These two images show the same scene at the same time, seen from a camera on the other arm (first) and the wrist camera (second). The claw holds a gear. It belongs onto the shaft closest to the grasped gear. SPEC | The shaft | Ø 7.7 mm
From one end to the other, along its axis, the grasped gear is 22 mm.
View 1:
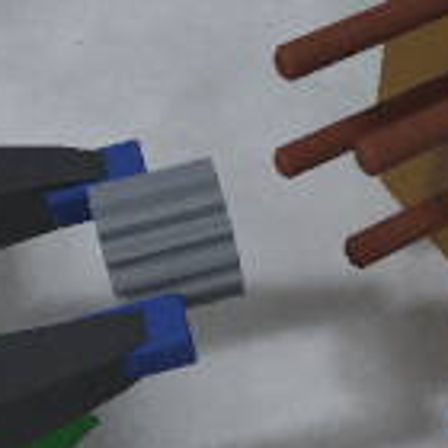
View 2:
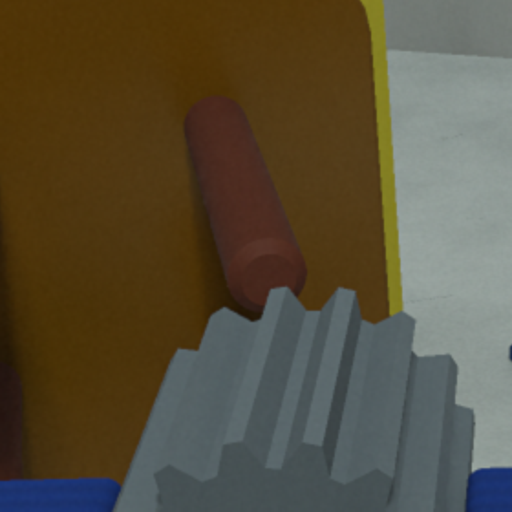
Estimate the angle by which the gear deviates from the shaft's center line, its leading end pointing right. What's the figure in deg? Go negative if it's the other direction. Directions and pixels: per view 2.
16
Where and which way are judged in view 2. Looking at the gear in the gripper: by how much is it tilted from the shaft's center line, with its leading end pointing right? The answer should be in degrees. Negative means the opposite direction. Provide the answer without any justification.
16
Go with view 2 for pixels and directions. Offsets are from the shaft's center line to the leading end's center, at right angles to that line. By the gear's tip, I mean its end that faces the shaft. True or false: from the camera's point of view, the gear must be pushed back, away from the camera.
False
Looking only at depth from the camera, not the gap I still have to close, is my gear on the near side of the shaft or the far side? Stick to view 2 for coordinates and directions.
It's on the far side.
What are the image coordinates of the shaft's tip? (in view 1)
(361, 160)
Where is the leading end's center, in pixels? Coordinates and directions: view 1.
(227, 226)
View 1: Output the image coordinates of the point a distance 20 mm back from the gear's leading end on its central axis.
(120, 254)
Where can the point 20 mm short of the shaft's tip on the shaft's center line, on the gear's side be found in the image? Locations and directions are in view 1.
(271, 202)
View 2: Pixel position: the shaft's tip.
(268, 279)
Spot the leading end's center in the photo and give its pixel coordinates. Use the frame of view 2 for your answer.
(315, 428)
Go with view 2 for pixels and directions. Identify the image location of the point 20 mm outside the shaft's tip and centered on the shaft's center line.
(298, 366)
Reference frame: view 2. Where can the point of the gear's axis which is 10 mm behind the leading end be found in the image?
(300, 498)
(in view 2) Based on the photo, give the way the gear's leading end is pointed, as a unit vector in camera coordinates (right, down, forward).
[0.00, -0.32, 0.95]
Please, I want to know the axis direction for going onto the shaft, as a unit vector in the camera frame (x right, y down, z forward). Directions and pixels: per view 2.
[-0.28, -0.23, 0.93]
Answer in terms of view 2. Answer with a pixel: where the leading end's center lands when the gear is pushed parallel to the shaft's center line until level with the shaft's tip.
(269, 291)
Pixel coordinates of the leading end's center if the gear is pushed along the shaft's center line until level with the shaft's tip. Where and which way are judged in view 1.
(360, 164)
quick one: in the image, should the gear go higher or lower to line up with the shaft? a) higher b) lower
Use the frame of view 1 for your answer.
a
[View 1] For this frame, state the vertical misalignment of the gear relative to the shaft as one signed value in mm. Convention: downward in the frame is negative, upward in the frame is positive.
-1 mm
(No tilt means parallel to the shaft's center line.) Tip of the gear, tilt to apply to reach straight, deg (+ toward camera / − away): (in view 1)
-13°
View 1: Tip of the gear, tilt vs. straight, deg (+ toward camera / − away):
13°
